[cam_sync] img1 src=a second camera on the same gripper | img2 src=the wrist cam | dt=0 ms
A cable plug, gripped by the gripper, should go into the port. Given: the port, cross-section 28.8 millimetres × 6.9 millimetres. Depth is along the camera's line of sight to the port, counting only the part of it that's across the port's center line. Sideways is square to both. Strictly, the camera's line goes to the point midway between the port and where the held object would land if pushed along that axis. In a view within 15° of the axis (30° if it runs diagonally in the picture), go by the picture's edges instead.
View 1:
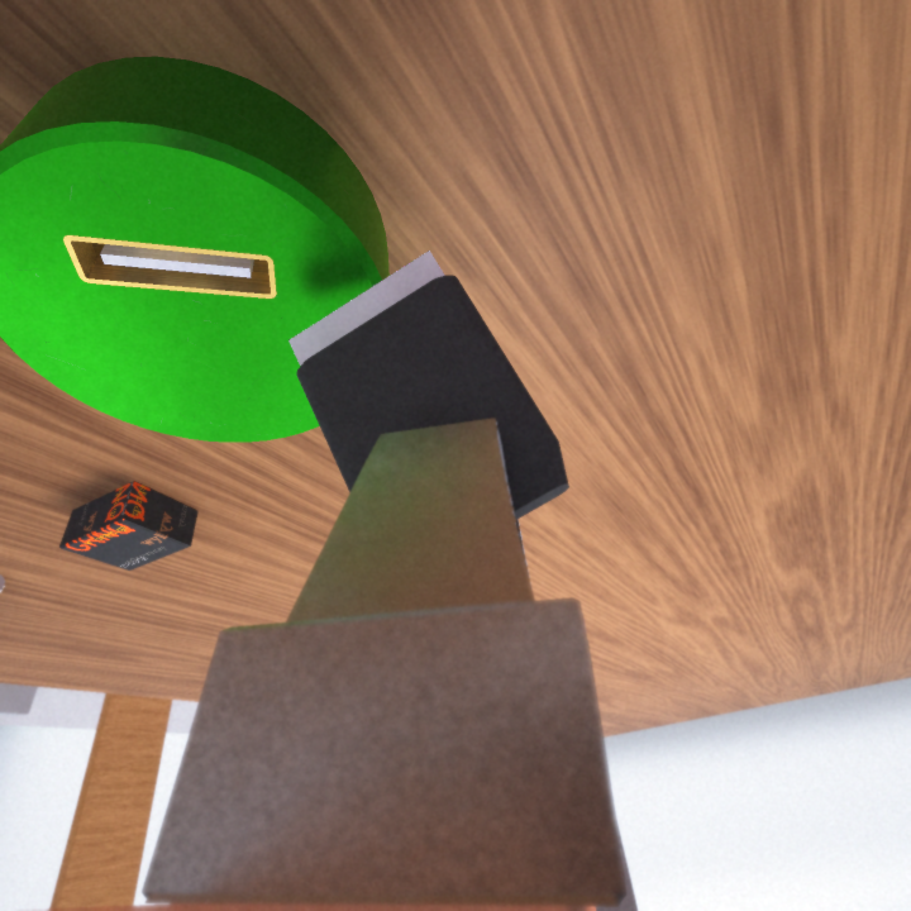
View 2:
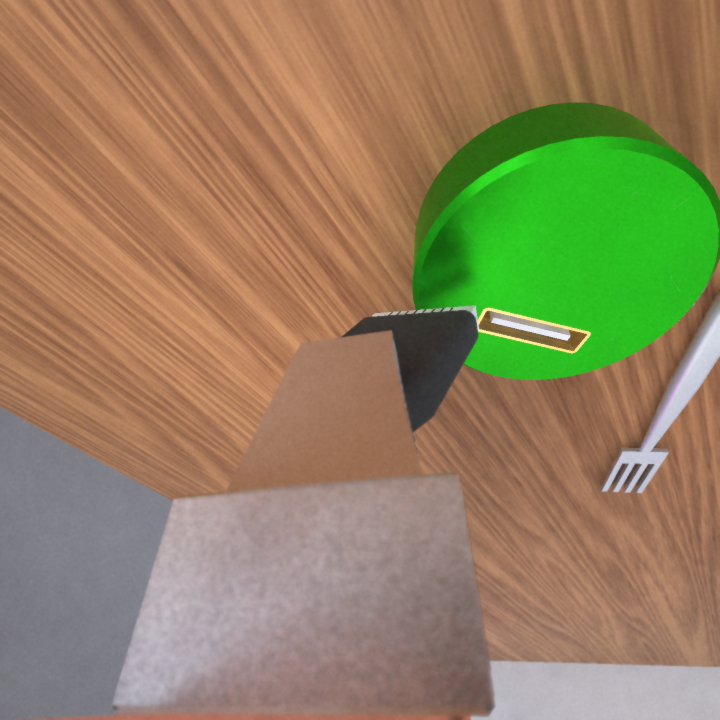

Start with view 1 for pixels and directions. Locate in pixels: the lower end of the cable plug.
(365, 304)
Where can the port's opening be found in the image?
(177, 269)
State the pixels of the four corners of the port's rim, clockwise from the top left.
(69, 240), (267, 260), (271, 294), (86, 278)
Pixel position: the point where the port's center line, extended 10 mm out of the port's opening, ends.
(164, 308)
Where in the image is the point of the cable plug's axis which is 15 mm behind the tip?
(401, 372)
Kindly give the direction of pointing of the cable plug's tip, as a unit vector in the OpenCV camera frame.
[-0.46, -0.83, 0.31]
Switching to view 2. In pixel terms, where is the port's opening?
(531, 331)
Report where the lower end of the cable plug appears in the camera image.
(424, 320)
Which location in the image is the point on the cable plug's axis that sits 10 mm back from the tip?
(410, 335)
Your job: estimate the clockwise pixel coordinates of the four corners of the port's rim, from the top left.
(486, 309), (587, 334), (573, 351), (476, 328)
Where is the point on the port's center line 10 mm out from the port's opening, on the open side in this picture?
(538, 356)
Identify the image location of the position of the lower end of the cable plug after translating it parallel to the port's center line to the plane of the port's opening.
(424, 307)
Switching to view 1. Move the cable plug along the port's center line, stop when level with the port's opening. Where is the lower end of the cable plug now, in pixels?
(364, 284)
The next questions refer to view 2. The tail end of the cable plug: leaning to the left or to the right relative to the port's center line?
Left
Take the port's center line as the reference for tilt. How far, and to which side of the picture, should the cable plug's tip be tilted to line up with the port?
16° to the left
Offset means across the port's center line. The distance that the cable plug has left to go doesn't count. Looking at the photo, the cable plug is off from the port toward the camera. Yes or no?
Yes
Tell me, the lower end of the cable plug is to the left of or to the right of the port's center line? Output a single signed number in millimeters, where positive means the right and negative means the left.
-27
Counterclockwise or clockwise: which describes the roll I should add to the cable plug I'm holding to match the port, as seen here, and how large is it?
Clockwise, 32°.
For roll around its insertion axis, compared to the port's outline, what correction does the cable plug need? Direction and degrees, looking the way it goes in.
Clockwise 32°
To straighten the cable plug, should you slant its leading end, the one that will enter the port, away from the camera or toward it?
toward
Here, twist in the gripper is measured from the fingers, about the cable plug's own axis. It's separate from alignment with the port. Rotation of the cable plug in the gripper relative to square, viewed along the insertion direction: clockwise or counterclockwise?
Counterclockwise
